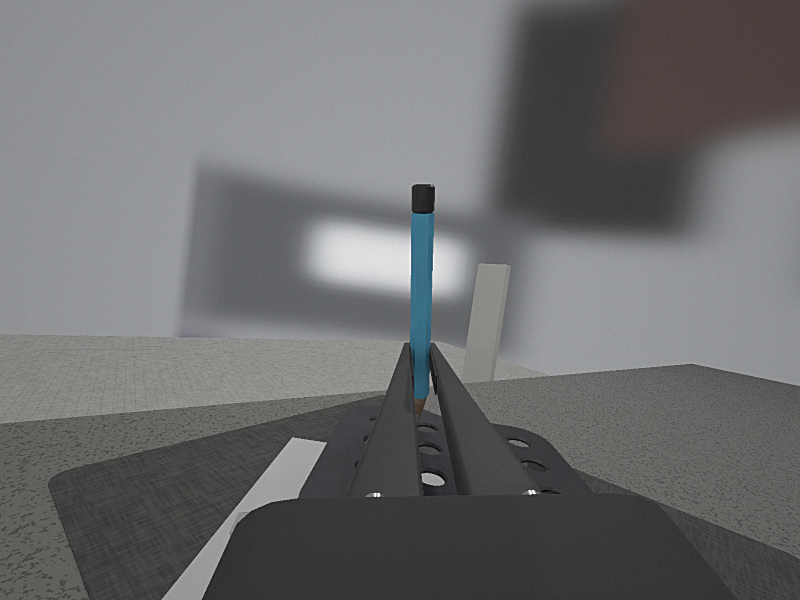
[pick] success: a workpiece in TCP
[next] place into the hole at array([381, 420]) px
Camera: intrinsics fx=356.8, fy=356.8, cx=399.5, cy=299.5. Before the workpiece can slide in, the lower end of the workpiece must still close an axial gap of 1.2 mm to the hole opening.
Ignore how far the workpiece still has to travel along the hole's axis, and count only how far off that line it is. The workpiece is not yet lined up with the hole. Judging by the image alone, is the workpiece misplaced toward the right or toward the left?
Toward the right

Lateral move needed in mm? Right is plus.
-19.0 mm

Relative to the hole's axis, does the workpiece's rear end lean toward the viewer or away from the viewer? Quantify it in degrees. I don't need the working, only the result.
Toward, 17 degrees

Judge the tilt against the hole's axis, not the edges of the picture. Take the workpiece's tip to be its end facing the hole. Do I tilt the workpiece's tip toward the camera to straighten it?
Yes.

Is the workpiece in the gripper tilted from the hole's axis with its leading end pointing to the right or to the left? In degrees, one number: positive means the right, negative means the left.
7

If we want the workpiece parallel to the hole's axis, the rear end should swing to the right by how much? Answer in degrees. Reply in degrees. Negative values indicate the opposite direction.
7

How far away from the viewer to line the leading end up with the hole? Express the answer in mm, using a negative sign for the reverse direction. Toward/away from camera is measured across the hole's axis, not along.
-6.2

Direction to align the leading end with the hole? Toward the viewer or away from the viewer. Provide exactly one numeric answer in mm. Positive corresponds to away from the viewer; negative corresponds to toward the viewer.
-6.2
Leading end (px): [418, 419]
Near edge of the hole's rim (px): [380, 424]
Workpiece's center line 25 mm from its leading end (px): [419, 377]
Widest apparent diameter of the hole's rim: 21 px
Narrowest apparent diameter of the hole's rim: 8 px
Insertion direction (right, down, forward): [-0.14, 0.99, 0.04]
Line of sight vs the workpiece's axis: 53 degrees
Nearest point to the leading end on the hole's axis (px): [382, 418]
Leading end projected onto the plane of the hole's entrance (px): [418, 421]
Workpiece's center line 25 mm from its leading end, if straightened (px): [425, 372]
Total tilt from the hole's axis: 18 degrees
